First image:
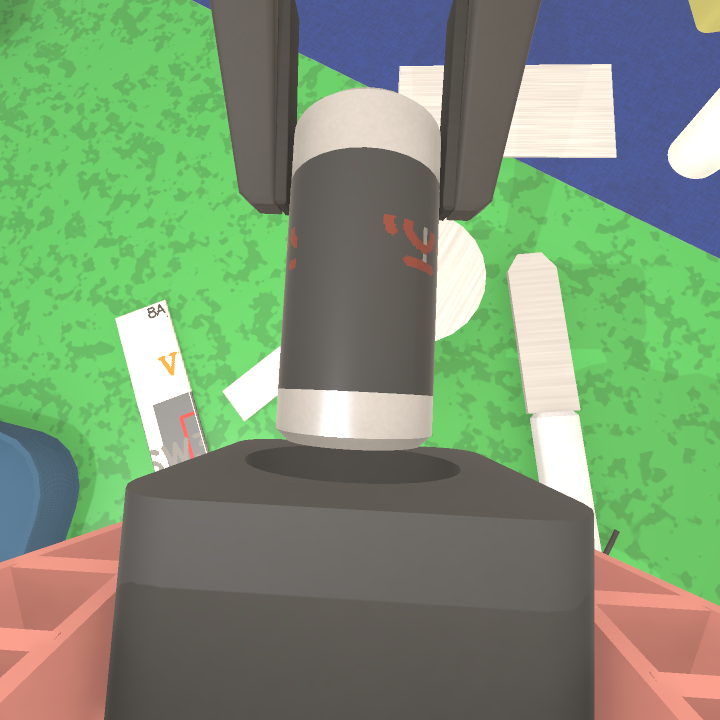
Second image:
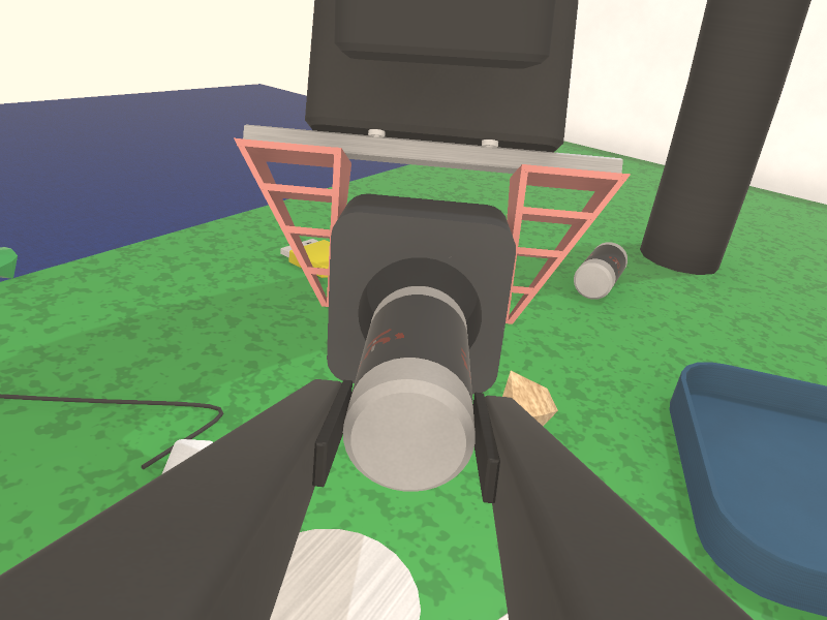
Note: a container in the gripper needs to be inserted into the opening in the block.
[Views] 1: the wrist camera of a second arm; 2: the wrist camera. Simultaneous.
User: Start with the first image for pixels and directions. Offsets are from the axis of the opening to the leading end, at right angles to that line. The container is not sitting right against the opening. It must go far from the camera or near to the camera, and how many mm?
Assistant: Near to the camera, by 3 mm.
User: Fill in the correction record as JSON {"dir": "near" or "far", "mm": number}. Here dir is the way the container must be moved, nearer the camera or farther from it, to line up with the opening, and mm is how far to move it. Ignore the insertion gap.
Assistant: {"dir": "near", "mm": 3}
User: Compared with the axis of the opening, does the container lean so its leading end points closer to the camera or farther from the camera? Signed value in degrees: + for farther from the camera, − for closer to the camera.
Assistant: 0
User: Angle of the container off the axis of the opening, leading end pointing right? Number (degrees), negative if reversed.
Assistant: 0
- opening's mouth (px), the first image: x=352, y=459
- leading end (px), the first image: x=353, y=440
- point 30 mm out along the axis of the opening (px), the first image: x=360, y=296
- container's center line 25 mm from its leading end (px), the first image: x=359, y=309
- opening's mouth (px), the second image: x=419, y=316
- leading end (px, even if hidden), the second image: x=419, y=328
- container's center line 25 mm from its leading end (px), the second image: x=415, y=366
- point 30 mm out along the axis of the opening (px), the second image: x=415, y=361
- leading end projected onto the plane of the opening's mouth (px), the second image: x=419, y=324
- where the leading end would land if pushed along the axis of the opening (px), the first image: x=352, y=457
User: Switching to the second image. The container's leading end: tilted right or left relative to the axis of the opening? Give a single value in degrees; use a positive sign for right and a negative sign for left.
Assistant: 0
